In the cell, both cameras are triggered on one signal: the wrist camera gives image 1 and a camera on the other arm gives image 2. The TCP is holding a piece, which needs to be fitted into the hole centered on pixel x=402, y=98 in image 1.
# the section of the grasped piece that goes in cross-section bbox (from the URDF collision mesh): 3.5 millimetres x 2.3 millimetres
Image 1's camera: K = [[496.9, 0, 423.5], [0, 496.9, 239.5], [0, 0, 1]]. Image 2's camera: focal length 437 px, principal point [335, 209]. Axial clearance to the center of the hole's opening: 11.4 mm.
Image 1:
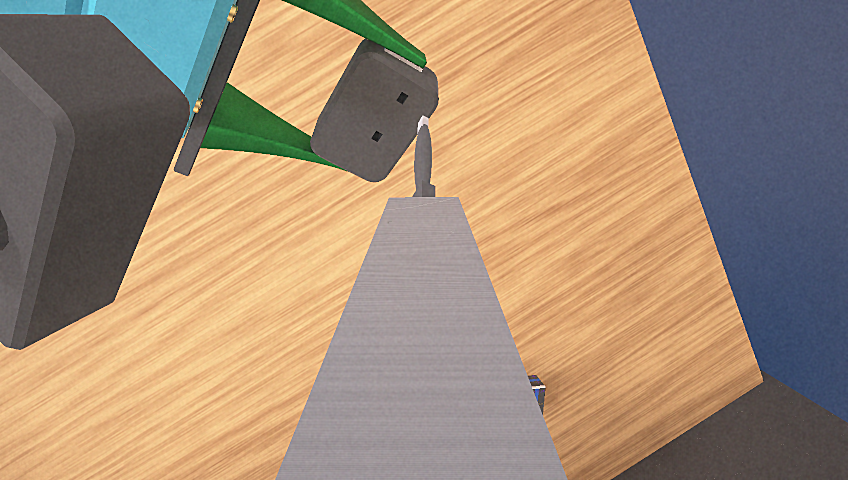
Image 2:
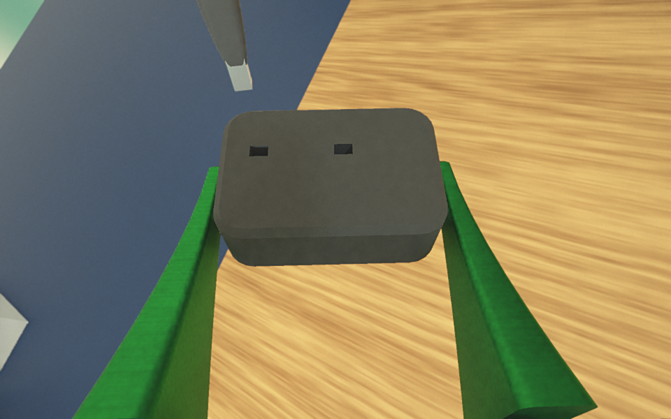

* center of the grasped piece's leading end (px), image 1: [423, 120]
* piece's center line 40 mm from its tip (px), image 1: [422, 186]
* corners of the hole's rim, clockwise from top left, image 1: [401, 91], [408, 95], [402, 104], [396, 100]
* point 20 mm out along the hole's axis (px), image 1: [400, 126]
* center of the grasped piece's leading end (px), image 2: [243, 86]
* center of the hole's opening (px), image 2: [258, 150]
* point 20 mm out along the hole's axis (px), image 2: [241, 81]
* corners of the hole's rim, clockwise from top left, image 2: [249, 145], [268, 145], [267, 155], [249, 156]
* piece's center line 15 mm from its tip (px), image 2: [225, 23]
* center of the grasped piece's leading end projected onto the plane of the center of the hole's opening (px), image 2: [253, 123]
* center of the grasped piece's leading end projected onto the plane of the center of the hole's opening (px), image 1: [423, 105]

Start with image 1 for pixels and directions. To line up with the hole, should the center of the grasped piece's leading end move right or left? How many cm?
left, 0.7 cm

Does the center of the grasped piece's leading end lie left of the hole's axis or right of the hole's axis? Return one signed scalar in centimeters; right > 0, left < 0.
+0.7

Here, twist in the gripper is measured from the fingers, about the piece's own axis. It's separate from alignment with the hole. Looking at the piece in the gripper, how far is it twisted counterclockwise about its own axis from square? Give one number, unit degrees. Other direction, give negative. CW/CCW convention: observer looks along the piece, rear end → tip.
-28

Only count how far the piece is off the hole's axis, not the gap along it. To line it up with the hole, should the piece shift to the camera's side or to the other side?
the camera's side

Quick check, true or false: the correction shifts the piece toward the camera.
True

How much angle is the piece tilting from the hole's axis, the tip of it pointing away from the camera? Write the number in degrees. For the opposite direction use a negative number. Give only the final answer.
+2

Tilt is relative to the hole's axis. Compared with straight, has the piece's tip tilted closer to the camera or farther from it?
Farther from the camera.

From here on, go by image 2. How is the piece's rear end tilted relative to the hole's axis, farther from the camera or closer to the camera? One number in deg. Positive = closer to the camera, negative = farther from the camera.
+1

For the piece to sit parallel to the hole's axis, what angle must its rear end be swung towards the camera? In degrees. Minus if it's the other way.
-1
